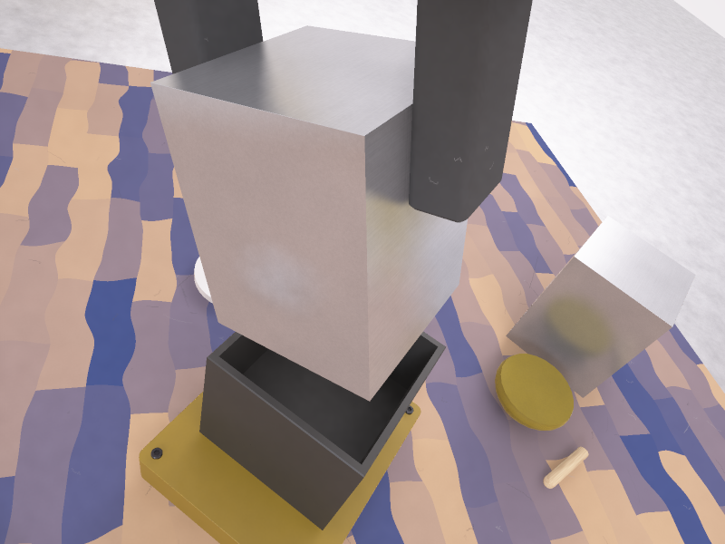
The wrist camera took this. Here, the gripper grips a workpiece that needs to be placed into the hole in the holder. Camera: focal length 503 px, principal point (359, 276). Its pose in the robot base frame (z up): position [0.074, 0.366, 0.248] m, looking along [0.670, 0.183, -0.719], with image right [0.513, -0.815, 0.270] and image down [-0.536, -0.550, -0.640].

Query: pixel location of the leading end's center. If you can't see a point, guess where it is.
(342, 302)
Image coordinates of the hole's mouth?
(337, 351)
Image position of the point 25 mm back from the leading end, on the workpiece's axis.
(338, 238)
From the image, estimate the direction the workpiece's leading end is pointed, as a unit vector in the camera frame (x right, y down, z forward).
[0.02, 0.77, 0.63]
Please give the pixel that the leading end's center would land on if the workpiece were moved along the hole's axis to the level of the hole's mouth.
(326, 342)
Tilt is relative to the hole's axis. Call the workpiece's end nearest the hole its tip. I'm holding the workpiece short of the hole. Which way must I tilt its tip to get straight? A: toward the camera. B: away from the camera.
B
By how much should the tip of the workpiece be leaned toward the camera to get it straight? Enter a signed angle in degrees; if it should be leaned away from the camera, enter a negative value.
-4°
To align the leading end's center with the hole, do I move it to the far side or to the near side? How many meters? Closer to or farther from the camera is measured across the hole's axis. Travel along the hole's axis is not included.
near side, 0.002 m
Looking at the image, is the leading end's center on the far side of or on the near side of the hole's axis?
far side
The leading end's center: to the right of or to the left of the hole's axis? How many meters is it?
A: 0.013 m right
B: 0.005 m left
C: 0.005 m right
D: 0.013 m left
B
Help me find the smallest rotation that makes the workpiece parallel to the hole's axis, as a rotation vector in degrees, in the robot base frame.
[19, 1, 0]
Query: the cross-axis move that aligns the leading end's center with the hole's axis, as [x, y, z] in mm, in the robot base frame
[-0.7, -4.9, 0.0]
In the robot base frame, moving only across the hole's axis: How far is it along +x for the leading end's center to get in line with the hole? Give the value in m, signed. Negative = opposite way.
-0.001
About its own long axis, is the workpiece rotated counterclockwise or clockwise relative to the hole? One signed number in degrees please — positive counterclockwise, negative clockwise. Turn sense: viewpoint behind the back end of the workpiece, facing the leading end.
-2
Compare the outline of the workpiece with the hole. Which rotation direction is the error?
Clockwise
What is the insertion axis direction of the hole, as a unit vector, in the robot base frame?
[0.00, 0.00, -1.00]
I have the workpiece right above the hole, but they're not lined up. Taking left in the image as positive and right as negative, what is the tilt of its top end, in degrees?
19°
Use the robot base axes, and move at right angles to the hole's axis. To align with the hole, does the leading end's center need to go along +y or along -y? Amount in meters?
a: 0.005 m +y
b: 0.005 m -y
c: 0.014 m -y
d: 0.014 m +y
b
